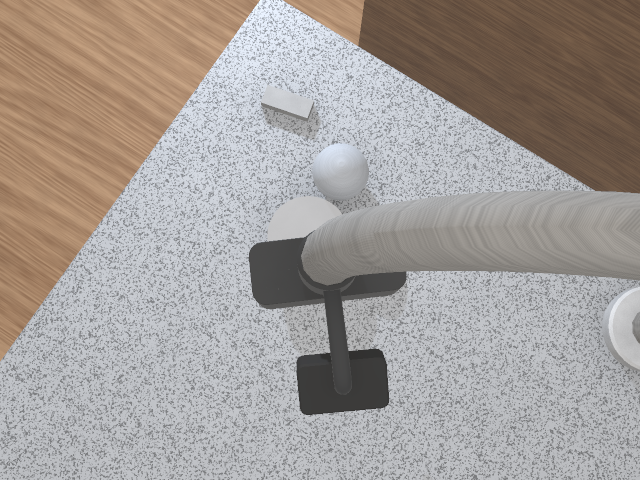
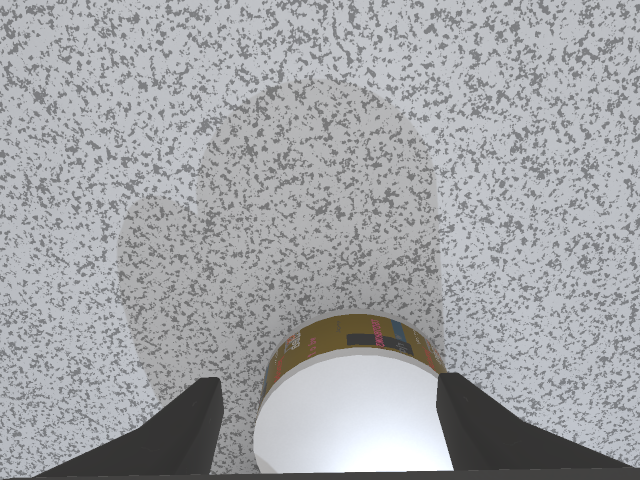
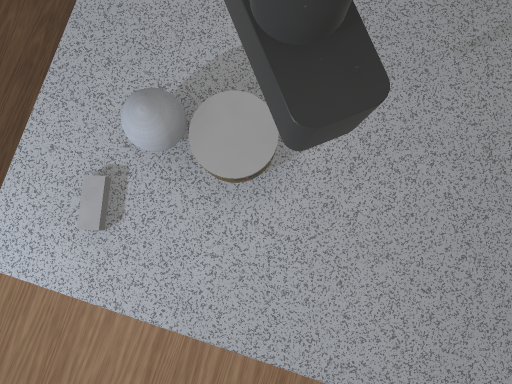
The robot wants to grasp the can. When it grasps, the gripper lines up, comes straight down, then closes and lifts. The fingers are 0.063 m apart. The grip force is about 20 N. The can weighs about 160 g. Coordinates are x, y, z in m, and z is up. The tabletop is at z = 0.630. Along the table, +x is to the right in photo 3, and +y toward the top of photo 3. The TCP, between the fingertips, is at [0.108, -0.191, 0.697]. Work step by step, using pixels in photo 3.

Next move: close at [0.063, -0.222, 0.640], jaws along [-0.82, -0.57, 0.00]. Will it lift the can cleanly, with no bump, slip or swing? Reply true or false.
Open fingertips: [208, 158] and [259, 123]
Their height above the table: 0.010 m
Way in: a finger hits the can at [203, 159].
Answer: false
